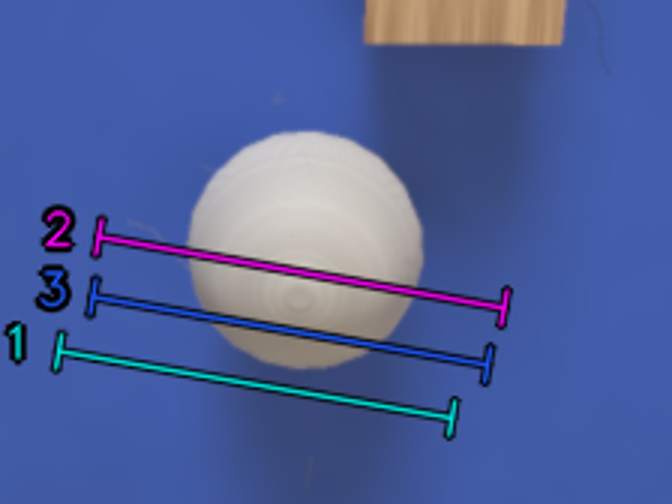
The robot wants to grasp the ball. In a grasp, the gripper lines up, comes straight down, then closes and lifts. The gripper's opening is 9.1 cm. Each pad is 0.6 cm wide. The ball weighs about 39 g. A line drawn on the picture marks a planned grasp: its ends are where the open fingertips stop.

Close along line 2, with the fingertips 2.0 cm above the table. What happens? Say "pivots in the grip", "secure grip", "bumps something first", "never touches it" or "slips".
secure grip
